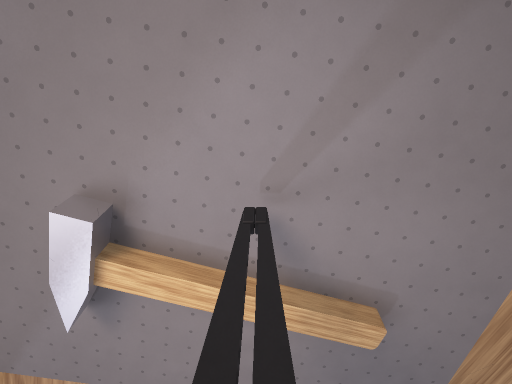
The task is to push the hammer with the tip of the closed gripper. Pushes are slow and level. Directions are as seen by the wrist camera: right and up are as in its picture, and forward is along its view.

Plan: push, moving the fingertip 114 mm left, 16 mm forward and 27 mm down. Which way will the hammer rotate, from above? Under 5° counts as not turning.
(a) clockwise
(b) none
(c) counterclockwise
c

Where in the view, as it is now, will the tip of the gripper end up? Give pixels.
(70, 255)

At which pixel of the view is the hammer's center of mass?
(102, 262)

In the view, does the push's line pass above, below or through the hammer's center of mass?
Above it
